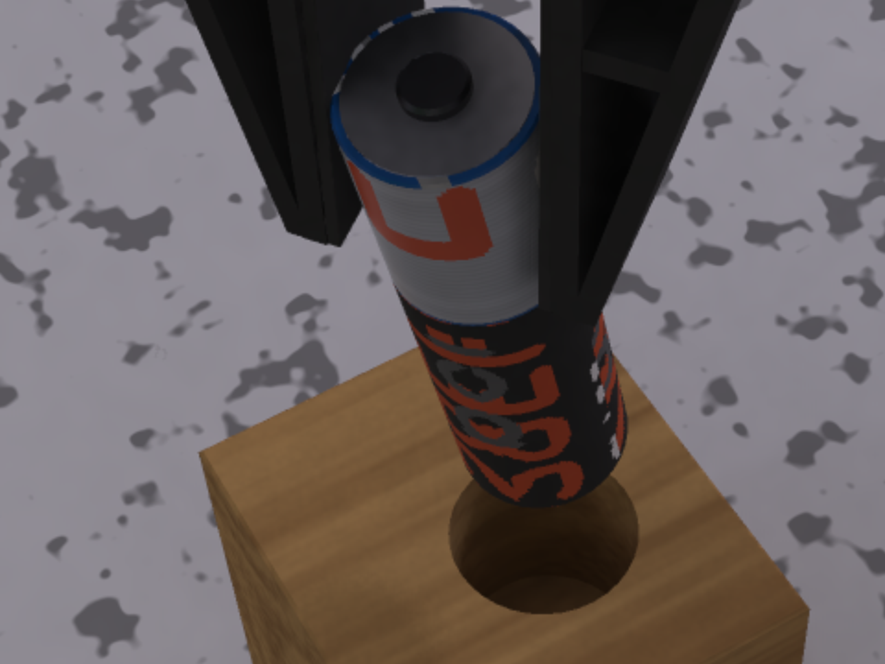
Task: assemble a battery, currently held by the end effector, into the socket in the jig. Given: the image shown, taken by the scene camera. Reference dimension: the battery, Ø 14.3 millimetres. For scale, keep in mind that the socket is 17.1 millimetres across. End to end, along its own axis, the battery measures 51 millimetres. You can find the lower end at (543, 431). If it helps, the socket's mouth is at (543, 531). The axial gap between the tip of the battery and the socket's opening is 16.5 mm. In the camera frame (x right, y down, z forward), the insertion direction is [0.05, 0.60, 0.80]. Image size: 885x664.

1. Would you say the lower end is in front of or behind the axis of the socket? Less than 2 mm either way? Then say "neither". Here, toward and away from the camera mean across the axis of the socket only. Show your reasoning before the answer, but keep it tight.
Lower end at (543, 431), socket at (543, 531)
Gap along the axis ≈ 16.5 mm
Pushed straight in, it lands at (547, 536)
Its miss has a component of 5.7 px toward the viewer
Scale that way ≈ 9.52 px/mm
Offset = 5.7 / 9.52 = 0.6 mm
=> neither

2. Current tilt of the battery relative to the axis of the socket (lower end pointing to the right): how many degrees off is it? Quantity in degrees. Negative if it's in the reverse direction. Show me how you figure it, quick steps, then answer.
Lower end at (543, 431)
50 mm back along its center line: (436, 92)
If it were straight, that would be at (526, 4)
The difference has a component of 93.2 px to the left
At about 15.28 px/mm, that's 93.2 / 15.28 = 6.1 mm
Its top leans asin(6.1 / 50) = 7° that way, so its lower end points to the right
=> 7

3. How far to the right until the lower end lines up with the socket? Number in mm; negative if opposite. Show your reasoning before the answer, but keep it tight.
Lower end at (543, 431), socket at (543, 531)
Gap along the axis ≈ 16.5 mm
Pushed straight in, it lands at (547, 536)
Its miss has a component of 3.7 px to the right
Scale that way ≈ 11.17 px/mm
Offset = 3.7 / 11.17 = 0.3 mm
=> -0.3

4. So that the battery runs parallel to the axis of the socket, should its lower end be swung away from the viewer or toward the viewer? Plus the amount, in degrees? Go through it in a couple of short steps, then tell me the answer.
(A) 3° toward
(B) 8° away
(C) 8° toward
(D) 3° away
Lower end at (543, 431)
50 mm back along its center line: (436, 92)
If it were straight, that would be at (526, 4)
The difference has a component of 75.2 px toward the viewer
At about 11.06 px/mm, that's 75.2 / 11.06 = 6.8 mm
Its top leans asin(6.8 / 50) = 8° that way, so its lower end points away from the viewer
=> C

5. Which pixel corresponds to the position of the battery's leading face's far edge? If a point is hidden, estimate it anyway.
(539, 357)

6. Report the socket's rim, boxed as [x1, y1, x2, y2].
[449, 452, 638, 613]

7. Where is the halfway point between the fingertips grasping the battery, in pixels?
(481, 195)

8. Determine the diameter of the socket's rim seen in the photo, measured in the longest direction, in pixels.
190

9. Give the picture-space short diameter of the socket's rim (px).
161

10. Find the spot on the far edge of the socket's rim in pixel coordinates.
(540, 452)

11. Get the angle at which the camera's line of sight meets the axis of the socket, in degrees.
32

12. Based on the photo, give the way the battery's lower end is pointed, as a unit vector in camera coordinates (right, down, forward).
[0.17, 0.48, 0.86]
